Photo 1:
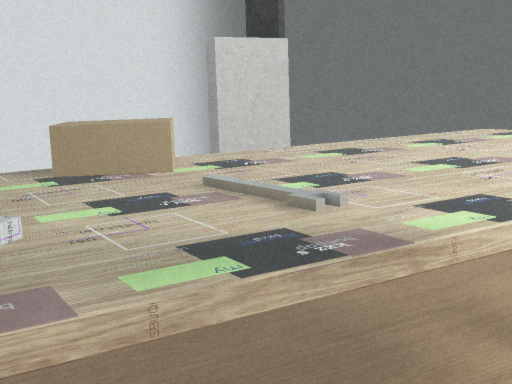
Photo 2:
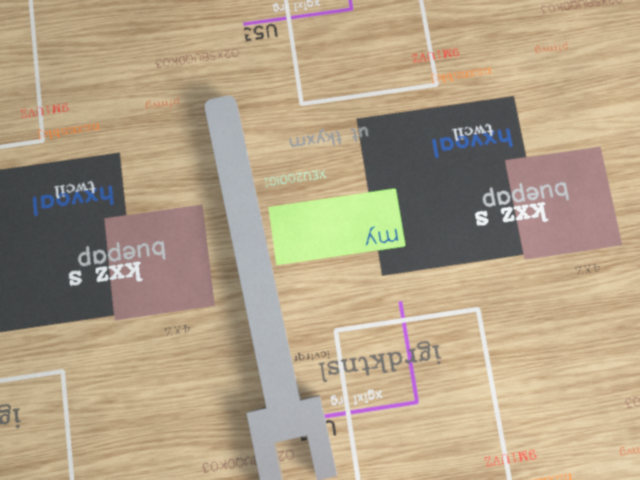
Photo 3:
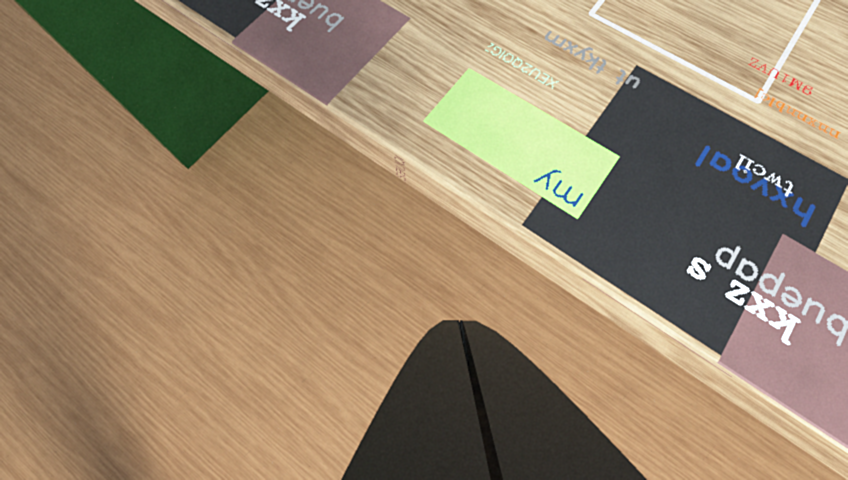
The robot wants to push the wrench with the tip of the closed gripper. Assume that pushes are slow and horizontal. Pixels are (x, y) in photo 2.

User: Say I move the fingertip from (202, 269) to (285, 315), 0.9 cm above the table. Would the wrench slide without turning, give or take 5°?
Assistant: Yes.
